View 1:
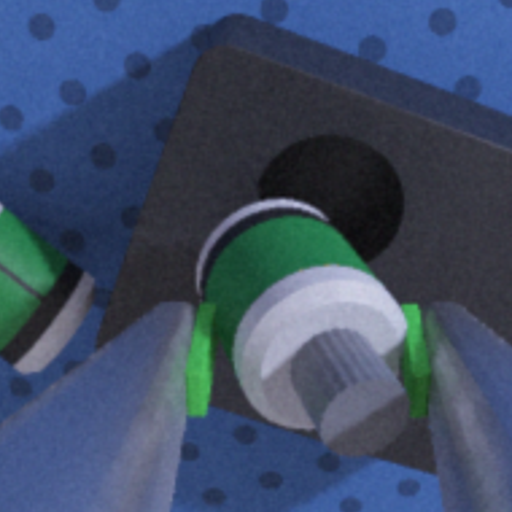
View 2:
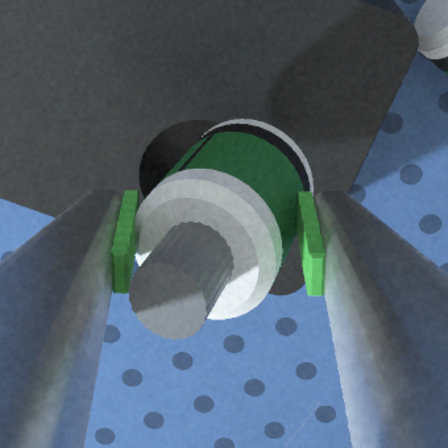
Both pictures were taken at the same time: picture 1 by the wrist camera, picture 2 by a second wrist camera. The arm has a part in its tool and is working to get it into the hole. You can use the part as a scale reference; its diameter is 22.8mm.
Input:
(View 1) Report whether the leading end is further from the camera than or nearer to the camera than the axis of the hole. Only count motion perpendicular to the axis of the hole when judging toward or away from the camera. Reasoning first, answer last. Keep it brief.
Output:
View 1: leading end at [266, 263], hole at [329, 206]
View 2: leading end at [253, 175], hole at [200, 177]
Let g be the gap along the axis, d the offset away from view 1's camera, and s the offset to the right in view 1
s ≈ -9.5 mm
In view 1 it looks 8.3 mm out along the axis: 0.38 g + 0.92 d + 0.07 s = 8.3
In view 2 it looks -0.8 mm out along the axis: 0.46 g - 0.89 d + 0.02 s = -0.8
Solving: g = 9.7 mm, d = 5.7 mm
=> Further

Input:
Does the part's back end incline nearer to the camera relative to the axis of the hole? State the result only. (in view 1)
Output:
No
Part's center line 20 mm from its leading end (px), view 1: [308, 328]
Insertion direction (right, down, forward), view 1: [0.04, -0.26, 0.96]
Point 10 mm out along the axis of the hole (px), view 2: [199, 203]
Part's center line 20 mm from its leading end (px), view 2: [217, 226]
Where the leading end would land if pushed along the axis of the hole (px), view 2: [251, 151]
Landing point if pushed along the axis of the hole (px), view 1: [269, 237]
